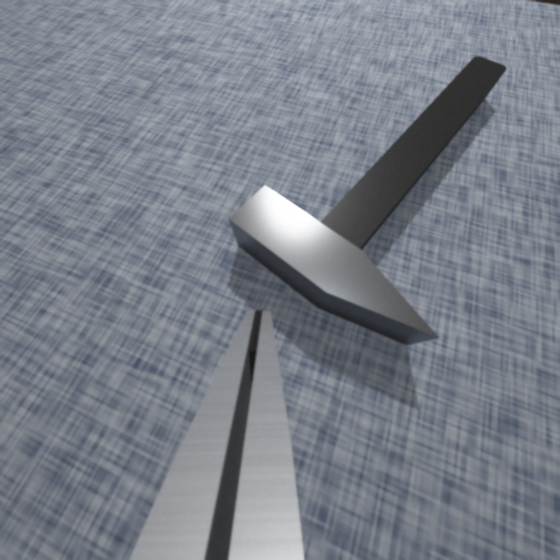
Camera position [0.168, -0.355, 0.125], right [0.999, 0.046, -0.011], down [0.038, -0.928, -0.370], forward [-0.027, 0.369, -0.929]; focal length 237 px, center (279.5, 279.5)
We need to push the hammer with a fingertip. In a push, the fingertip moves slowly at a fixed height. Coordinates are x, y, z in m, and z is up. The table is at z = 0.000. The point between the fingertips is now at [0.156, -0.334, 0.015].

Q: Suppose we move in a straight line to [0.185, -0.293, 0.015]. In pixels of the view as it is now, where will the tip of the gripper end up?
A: [320, 250]

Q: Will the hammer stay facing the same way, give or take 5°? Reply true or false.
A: true
